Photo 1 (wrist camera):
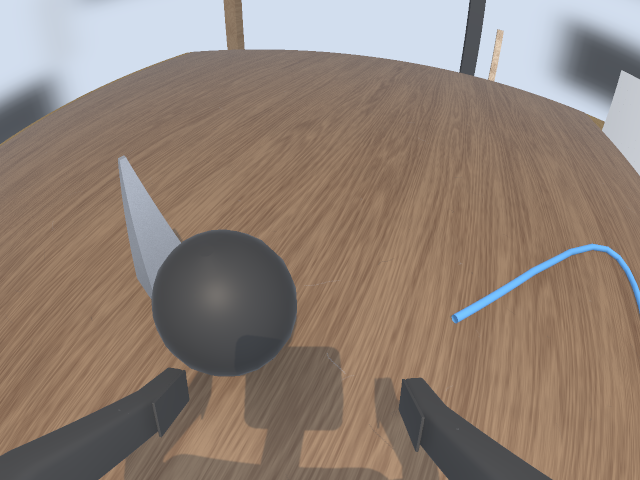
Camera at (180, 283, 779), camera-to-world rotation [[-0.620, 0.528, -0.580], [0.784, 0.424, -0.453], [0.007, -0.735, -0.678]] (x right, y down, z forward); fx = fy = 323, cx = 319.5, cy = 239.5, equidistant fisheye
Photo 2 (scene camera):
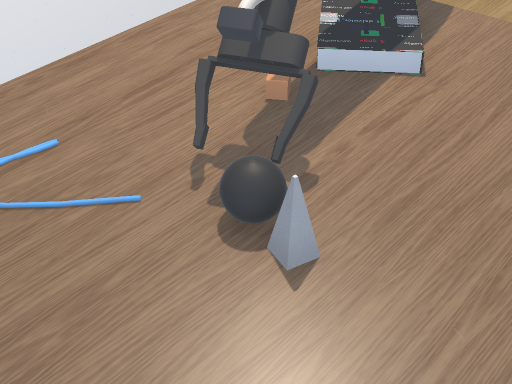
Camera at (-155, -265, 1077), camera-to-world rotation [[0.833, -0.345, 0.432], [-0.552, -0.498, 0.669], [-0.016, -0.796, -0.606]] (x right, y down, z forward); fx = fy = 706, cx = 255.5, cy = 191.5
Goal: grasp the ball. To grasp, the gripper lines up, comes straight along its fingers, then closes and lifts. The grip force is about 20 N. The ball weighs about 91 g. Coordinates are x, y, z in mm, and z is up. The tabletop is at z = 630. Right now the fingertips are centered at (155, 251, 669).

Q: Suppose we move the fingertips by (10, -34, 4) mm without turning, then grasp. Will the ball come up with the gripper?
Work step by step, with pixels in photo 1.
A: Open fingertips: (120, 339) and (306, 358)
Their height above the table: 43 mm
Way in: clear.
The fingers overlap it by 2 mm from their tips.
They meet a corner or a slope.
That's too steep for friction to hold.
Answer: No.

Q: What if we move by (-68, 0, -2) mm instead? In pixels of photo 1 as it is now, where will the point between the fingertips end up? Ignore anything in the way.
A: (389, 283)

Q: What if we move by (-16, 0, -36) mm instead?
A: (319, 395)
